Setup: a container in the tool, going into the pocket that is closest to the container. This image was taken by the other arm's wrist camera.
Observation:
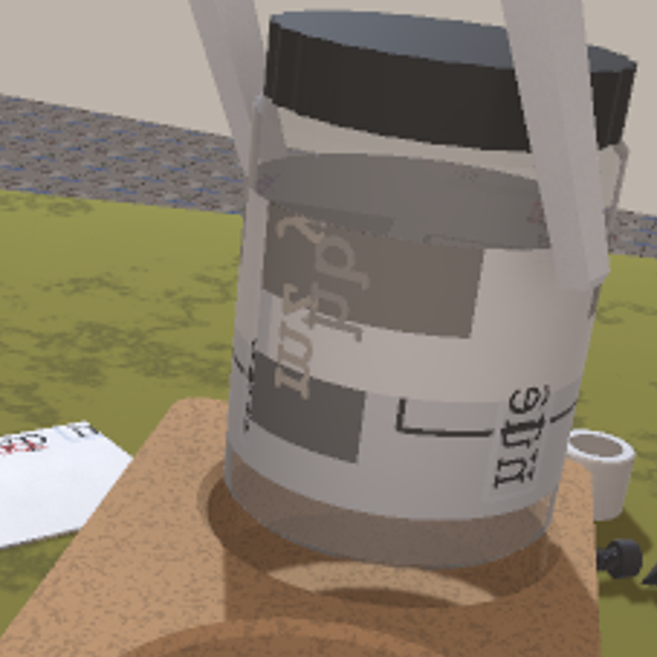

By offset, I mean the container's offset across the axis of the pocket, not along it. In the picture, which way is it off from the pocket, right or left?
right
